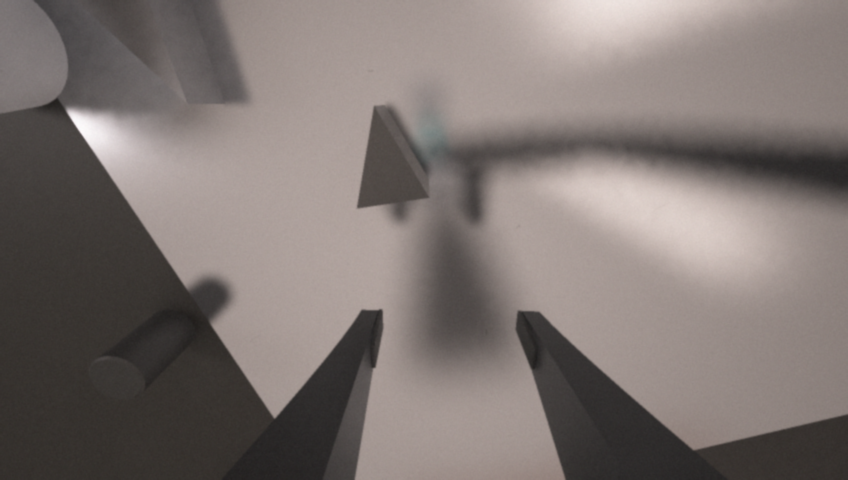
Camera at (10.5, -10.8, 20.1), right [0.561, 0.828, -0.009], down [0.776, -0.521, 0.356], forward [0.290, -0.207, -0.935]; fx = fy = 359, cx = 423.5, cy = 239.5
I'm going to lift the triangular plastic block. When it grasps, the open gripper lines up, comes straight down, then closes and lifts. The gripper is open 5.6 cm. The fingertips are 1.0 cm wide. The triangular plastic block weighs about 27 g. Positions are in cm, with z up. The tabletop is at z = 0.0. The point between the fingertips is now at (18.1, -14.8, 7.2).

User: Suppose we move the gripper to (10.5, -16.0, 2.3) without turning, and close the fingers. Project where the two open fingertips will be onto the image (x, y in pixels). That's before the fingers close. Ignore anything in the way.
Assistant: (283, 165) and (396, 166)

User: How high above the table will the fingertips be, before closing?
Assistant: 2.3 cm

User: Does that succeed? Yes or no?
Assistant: No
